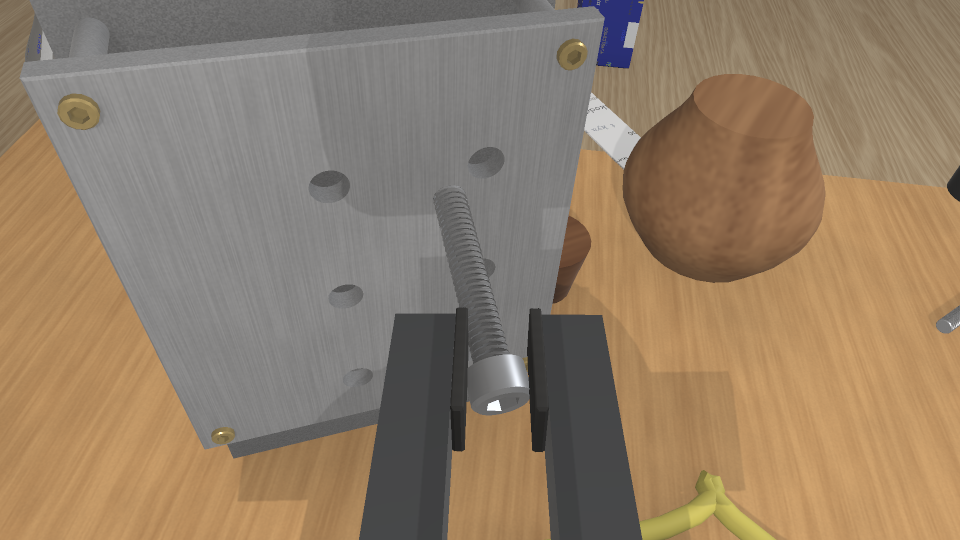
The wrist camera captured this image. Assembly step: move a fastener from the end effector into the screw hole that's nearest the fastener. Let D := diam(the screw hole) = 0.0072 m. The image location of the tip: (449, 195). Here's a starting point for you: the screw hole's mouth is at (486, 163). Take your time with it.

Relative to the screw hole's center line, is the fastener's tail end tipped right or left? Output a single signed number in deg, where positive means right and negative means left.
-7
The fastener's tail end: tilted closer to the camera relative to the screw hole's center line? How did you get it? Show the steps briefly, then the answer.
If it were straight, the fastener would be seen about 42° from end-on
It's seen about 52° from end-on
Its tail end leans 52 - 42 = 10° farther from the camera, so its tip points closer to the camera
So: No
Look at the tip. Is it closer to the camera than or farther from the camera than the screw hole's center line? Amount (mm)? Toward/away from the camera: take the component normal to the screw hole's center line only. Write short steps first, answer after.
Tip at (449, 195), screw hole at (486, 163)
Gap along the axis ≈ 7.5 mm
Pushed straight in, it lands at (438, 170)
Its miss has a component of 14.3 px closer to the camera
Scale that way ≈ 4.15 px/mm
Offset = 14.3 / 4.15 = 3.4 mm
So: Closer, 3.4 mm
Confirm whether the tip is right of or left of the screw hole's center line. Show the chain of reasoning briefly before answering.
Tip at (449, 195), screw hole at (486, 163)
Gap along the axis ≈ 7.5 mm
Pushed straight in, it lands at (438, 170)
Its miss has a component of 46.4 px left
Scale that way ≈ 5.41 px/mm
Offset = 46.4 / 5.41 = 8.6 mm
So: Left
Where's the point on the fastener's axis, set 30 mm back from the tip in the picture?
(488, 346)
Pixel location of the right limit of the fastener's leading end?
(464, 190)
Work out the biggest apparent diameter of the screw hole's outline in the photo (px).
39 px
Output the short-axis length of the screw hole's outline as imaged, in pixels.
29 px
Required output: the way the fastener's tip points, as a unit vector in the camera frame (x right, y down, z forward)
[-0.23, -0.83, 0.51]
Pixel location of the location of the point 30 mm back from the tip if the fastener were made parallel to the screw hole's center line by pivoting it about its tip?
(503, 322)
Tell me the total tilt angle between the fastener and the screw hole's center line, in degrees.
12 deg
